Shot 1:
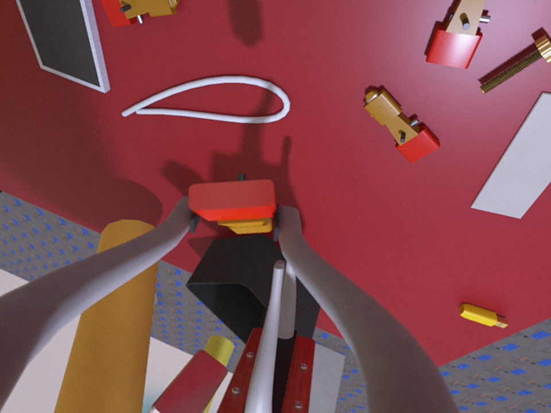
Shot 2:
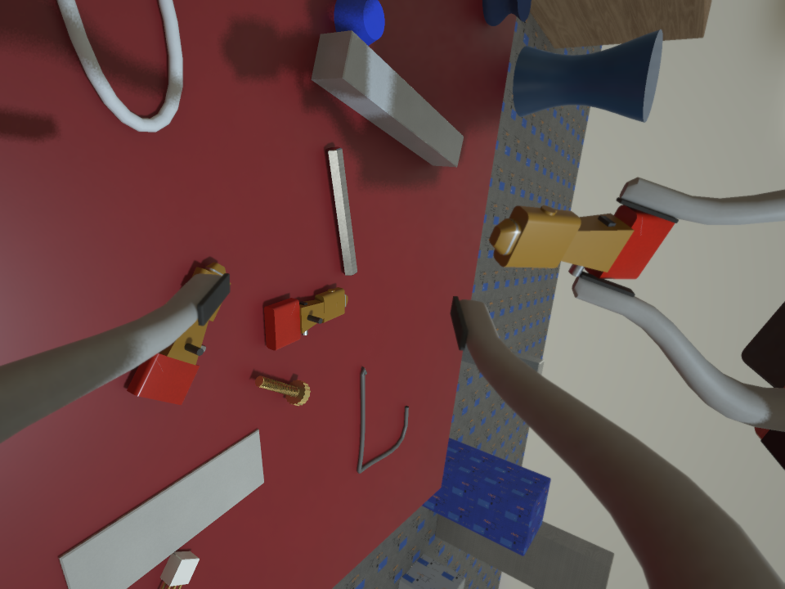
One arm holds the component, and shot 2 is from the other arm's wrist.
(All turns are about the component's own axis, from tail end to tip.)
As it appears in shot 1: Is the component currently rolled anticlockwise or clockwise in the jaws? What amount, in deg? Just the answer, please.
anticlockwise, 8.3°
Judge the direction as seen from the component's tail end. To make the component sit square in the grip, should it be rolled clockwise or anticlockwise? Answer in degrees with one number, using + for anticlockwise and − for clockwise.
-8.3
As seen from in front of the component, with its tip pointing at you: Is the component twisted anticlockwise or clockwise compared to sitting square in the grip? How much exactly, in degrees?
clockwise, 8.3°
